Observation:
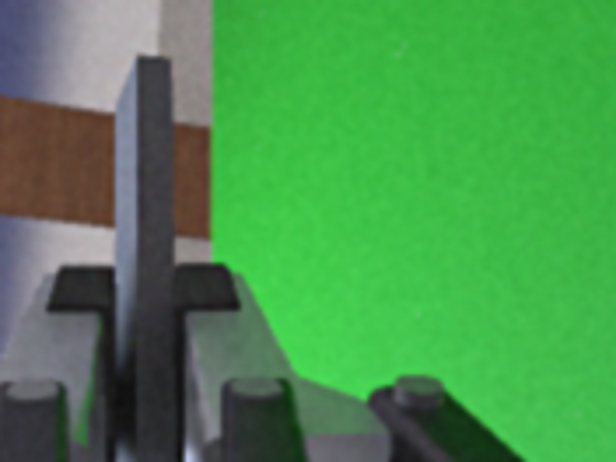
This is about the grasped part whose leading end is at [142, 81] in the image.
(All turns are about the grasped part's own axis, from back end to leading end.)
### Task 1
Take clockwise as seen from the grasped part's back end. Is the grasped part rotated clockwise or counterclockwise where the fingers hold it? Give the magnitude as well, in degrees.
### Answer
clockwise, 11.9°
